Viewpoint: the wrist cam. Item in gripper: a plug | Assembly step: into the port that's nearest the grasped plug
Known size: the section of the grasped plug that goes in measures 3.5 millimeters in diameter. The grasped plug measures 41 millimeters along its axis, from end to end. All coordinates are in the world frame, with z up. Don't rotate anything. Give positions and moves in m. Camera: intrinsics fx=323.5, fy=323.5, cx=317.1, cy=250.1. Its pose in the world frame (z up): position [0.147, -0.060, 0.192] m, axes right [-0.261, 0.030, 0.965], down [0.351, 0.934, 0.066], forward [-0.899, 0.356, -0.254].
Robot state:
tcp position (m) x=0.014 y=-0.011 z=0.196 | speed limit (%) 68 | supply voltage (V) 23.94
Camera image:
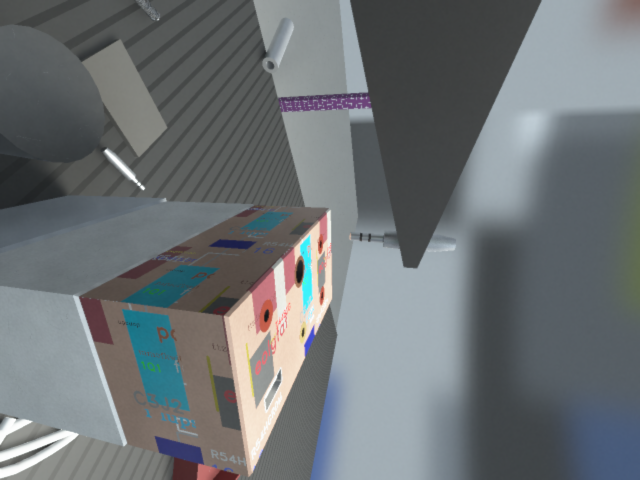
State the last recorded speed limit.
68%

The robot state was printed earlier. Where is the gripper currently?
x=0.014 y=-0.011 z=0.196
